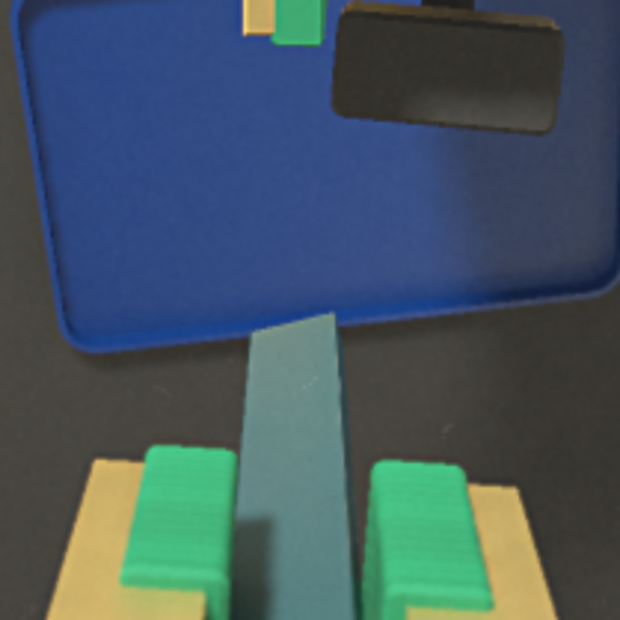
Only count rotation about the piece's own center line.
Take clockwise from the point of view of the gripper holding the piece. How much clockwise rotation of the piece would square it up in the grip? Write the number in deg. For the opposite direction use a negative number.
18

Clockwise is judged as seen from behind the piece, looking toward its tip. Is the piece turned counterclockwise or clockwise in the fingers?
Counterclockwise

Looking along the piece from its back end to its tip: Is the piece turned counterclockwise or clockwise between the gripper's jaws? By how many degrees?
Counterclockwise, 18°

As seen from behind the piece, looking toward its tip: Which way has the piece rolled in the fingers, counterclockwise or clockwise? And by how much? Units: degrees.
Counterclockwise, 18°
